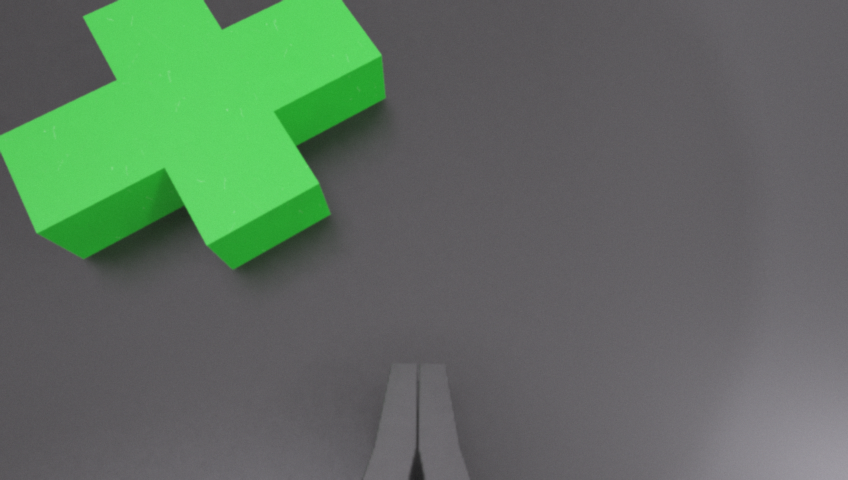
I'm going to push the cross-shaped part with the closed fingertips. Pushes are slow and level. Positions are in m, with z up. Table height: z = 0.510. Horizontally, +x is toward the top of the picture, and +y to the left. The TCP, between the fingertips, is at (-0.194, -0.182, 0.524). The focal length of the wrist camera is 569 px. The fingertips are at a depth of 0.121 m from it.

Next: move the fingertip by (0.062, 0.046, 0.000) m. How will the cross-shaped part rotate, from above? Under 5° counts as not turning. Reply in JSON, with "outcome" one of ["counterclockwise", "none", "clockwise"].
{"outcome": "none"}

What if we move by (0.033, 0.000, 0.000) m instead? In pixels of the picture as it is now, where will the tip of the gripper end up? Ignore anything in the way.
(418, 256)

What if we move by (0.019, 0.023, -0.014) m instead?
(325, 328)

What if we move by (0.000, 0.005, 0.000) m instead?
(394, 405)
